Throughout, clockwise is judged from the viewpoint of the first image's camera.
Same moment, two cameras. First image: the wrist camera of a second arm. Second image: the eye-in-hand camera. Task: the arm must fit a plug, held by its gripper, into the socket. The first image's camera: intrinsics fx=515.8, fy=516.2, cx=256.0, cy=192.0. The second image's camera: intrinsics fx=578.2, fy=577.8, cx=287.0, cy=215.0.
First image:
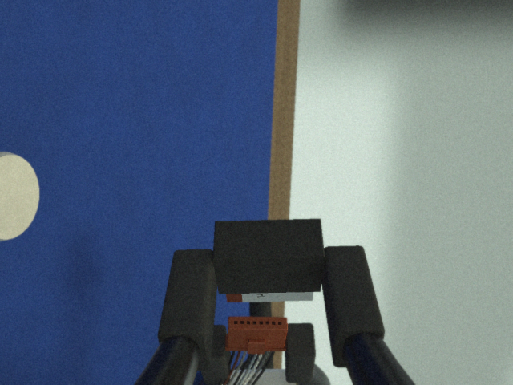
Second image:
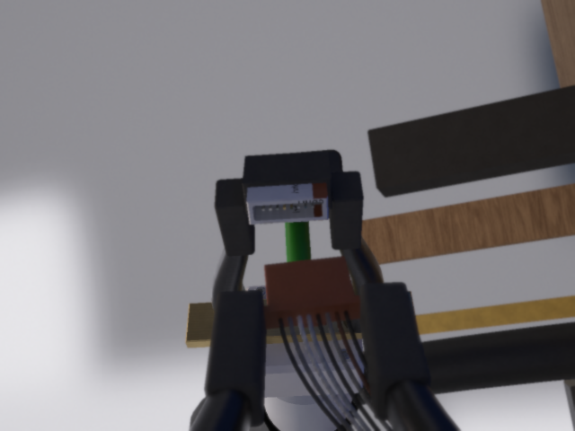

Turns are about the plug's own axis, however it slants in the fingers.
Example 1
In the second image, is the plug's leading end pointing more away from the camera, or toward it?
Away
